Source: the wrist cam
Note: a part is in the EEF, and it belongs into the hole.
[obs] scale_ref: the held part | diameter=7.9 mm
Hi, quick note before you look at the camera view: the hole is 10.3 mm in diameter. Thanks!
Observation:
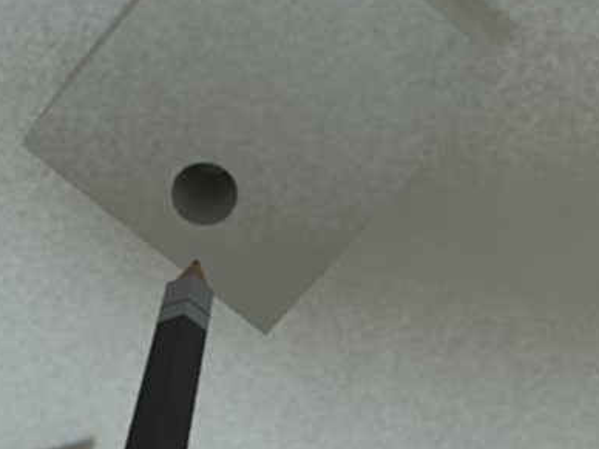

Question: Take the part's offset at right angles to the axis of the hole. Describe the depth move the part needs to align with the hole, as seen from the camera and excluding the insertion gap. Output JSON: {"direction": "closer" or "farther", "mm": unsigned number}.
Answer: {"direction": "closer", "mm": 8.6}
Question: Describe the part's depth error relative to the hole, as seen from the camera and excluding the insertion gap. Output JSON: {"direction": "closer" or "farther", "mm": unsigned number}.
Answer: {"direction": "farther", "mm": 8.6}
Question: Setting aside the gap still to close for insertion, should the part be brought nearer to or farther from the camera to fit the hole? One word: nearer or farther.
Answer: nearer
